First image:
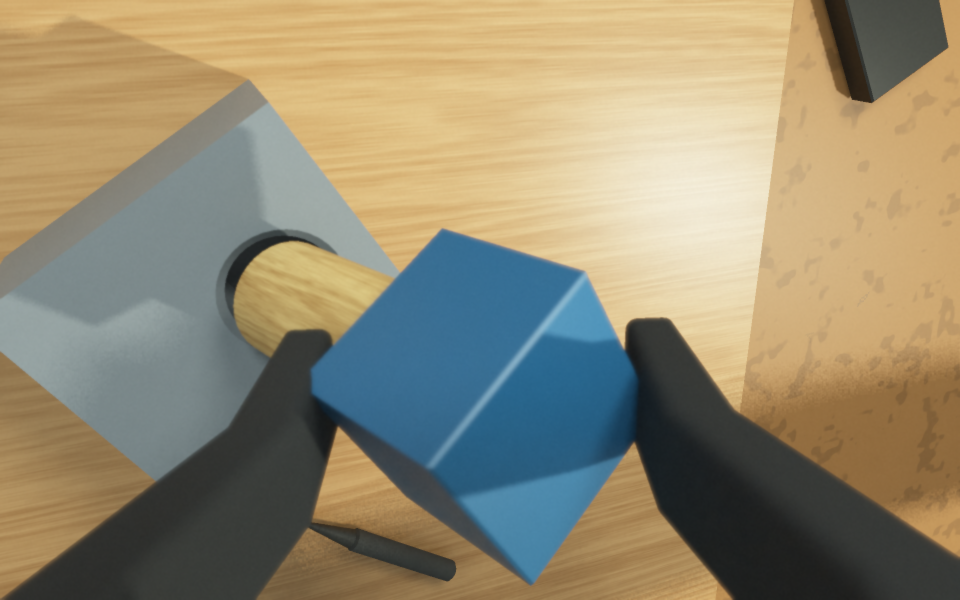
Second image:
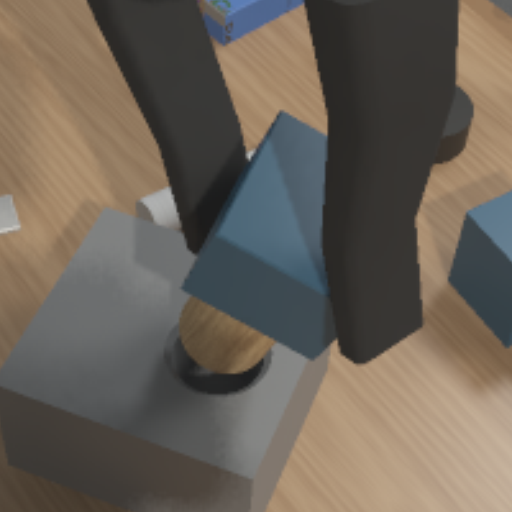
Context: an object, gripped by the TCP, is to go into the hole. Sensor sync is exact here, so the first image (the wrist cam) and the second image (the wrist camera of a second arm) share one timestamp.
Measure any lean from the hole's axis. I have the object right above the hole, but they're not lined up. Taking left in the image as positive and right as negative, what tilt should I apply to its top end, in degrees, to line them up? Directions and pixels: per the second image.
14°
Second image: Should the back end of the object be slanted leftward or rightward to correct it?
It should be slanted leftward.
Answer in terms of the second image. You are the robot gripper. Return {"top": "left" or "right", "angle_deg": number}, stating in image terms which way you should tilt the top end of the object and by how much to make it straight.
{"top": "left", "angle_deg": 14}
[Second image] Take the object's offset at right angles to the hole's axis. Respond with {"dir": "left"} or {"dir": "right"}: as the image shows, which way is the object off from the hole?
{"dir": "right"}
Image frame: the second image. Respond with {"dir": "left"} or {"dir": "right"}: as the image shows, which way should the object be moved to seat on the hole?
{"dir": "left"}
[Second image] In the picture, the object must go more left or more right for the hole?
More left
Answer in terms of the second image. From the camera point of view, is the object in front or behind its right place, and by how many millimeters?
Behind, 1.1 mm
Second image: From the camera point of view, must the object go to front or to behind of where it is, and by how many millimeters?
To front, 1.1 mm
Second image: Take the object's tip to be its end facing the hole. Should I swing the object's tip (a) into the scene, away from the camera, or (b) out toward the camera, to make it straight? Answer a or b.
b
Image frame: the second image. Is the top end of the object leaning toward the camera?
Yes
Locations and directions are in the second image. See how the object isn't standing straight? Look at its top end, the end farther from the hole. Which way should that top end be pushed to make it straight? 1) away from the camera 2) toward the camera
1
